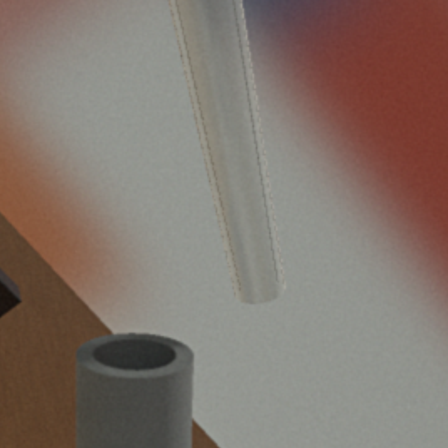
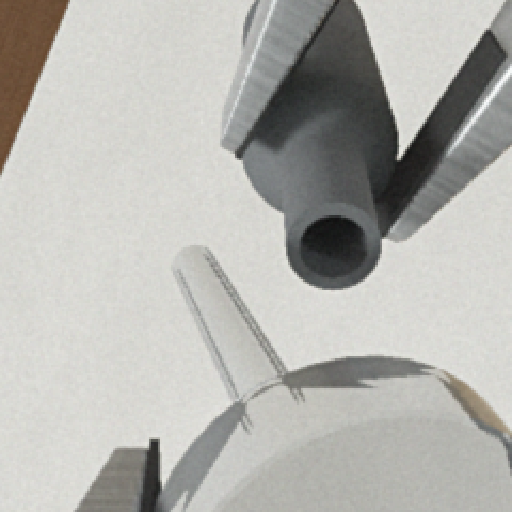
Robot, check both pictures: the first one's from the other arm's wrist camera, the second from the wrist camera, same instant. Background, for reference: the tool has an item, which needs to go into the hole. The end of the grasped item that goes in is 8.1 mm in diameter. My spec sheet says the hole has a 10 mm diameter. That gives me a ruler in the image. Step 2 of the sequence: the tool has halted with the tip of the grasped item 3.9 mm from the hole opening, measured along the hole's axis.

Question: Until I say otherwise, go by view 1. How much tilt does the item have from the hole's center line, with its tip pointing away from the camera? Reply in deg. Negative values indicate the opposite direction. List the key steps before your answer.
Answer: If it were straight, the item would be seen about 71° from end-on
It's seen about 62° from end-on
Its back end leans 71 - 62 = 9° closer to the camera, so its tip points farther from the camera
Final answer: 9
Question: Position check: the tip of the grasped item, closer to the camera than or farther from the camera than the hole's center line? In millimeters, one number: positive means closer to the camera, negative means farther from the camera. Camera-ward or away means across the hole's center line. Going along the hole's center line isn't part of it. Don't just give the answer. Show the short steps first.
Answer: View 1: tip at (260,291), hole at (134,354)
View 2: tip at (193,265), hole at (333,246)
Let g be the gap along the axis, d the offset away from view 1's camera, and s the offset to the right in view 1
s ≈ 15.2 mm
In view 1 it looks 8.4 mm out along the axis: 0.93 g + 0.38 d - 0.02 s = 8.4
In view 2 it looks -20.3 mm across the axis (right is positive): -0.73 d - 0.68 s = -20.3
Solving: g = 3.8 mm, d = 13.6 mm
Final answer: -13.6
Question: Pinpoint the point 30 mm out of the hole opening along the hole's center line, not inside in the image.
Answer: (137,103)
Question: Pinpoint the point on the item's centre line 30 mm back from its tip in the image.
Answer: (217,67)
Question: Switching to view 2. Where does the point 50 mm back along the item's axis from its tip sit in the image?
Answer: (297,455)
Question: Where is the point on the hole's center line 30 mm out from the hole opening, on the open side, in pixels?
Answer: (347,346)
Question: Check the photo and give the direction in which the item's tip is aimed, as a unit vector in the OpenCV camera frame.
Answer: [-0.26, -0.33, 0.91]
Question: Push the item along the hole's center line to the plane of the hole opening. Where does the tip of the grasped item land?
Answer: (194,253)
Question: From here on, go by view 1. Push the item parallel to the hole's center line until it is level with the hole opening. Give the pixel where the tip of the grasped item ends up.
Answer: (258,319)
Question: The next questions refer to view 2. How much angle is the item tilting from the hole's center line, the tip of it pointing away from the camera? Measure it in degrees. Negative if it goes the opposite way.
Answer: -1
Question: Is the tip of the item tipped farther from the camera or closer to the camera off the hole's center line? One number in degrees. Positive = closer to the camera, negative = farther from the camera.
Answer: 1
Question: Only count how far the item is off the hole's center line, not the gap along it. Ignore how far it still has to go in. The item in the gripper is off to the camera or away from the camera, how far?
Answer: Away from the camera, 0.7 mm.
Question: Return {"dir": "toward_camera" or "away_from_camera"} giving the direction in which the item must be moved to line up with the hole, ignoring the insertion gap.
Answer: {"dir": "toward_camera"}
